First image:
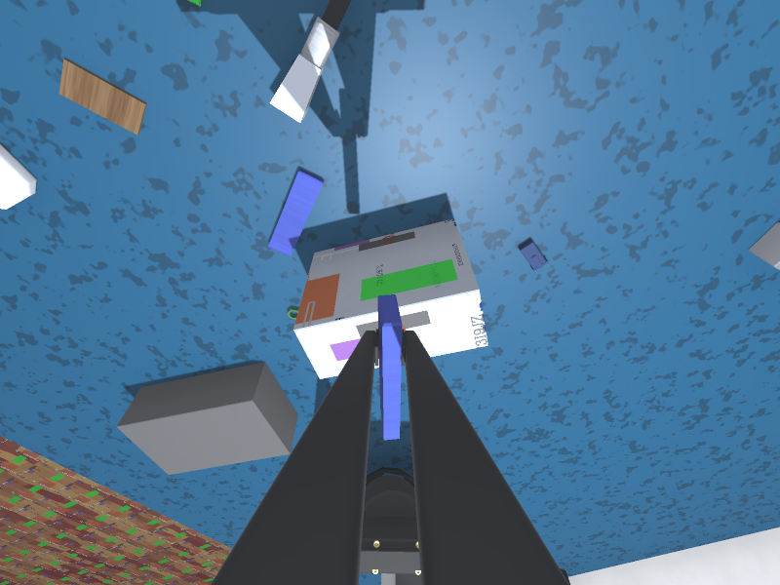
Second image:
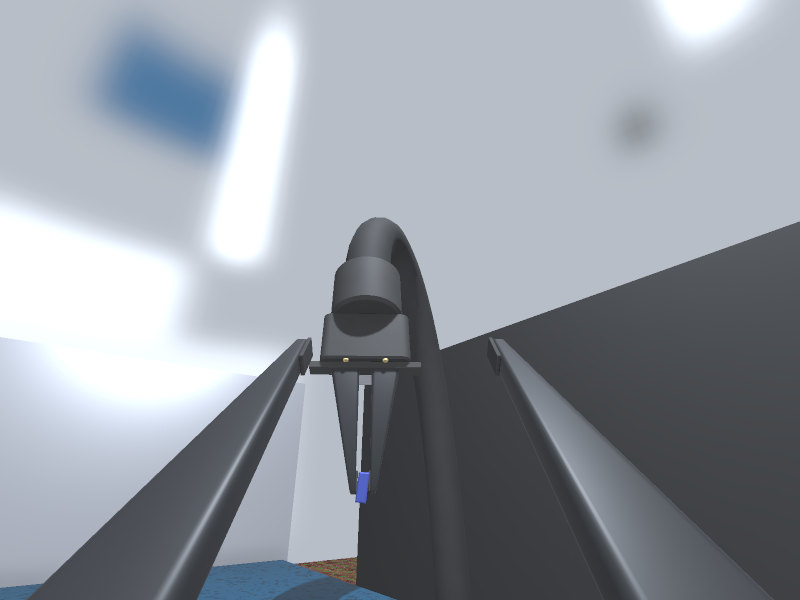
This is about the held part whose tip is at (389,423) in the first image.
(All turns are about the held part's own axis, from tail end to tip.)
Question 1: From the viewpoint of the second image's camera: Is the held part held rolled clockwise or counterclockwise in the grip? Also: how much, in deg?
6° clockwise

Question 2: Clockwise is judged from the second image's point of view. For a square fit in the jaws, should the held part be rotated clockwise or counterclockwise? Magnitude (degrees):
6° counterclockwise
